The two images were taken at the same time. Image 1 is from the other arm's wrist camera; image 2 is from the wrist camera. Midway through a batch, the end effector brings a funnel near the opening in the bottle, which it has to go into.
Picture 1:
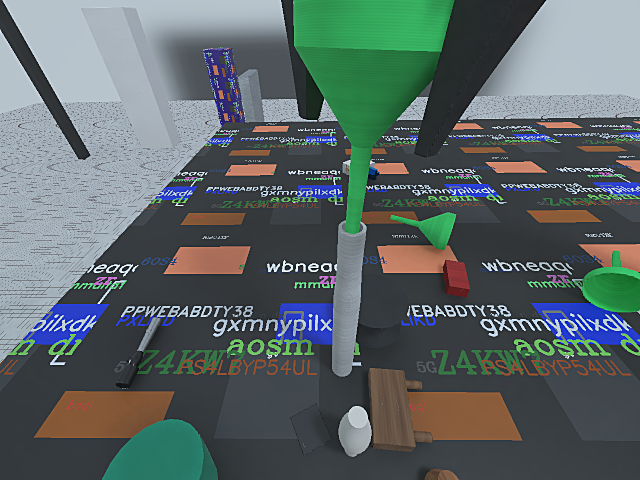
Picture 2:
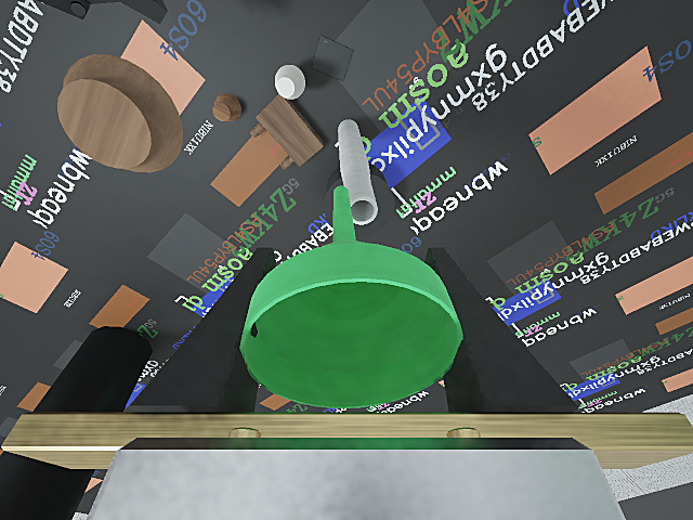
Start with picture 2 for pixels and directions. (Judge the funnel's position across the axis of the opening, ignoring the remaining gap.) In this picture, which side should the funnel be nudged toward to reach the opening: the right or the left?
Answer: It should be nudged toward the right.
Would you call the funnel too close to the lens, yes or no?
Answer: Yes
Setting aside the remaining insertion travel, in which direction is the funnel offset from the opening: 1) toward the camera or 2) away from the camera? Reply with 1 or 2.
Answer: 1
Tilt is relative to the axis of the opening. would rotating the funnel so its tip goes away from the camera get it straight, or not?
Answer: yes
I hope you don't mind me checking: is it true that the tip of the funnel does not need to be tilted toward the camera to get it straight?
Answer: Yes
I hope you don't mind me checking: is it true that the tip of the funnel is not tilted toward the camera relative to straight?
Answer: No
